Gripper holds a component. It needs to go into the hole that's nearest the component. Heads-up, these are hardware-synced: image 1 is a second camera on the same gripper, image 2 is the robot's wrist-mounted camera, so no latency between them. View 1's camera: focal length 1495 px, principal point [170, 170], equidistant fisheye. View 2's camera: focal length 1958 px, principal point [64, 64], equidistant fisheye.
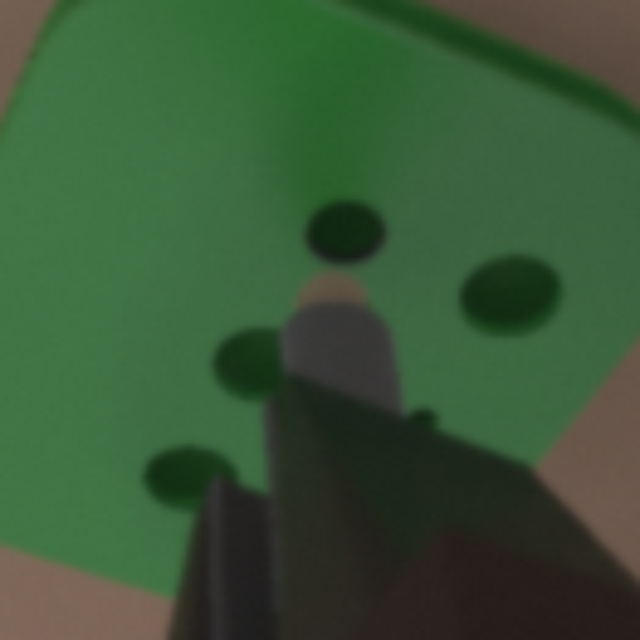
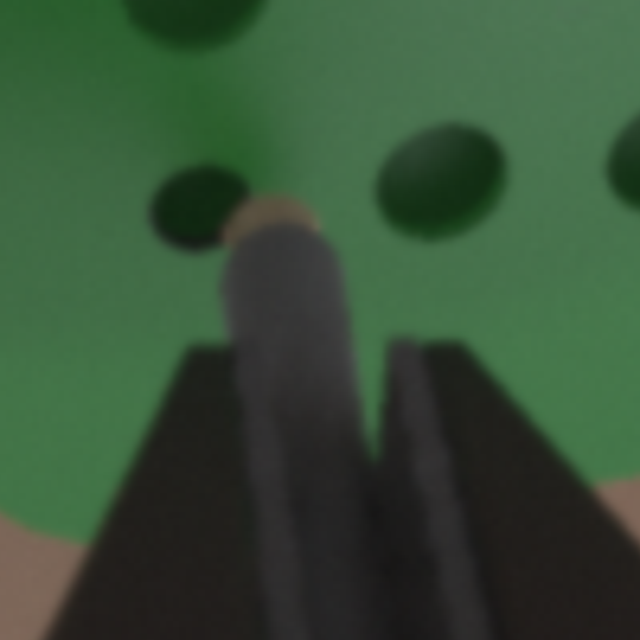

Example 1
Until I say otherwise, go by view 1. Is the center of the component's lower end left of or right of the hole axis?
Left
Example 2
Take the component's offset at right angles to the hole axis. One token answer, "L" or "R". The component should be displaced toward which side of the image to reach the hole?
R
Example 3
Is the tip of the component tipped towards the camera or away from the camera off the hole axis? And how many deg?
Away, 5°
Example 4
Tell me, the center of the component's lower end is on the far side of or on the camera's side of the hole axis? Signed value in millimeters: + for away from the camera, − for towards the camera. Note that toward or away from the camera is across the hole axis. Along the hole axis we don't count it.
+3.4
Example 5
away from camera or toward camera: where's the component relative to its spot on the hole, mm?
away from camera, 3.4 mm
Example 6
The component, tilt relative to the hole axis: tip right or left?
Left
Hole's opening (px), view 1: [345, 234]
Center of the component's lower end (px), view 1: [331, 299]
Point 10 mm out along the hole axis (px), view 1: [351, 316]
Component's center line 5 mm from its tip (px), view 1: [337, 336]
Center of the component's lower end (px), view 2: [273, 231]
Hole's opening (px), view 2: [201, 209]
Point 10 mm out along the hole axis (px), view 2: [230, 306]
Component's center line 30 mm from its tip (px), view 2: [328, 586]
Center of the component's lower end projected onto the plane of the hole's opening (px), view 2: [261, 197]
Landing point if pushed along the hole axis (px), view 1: [329, 270]
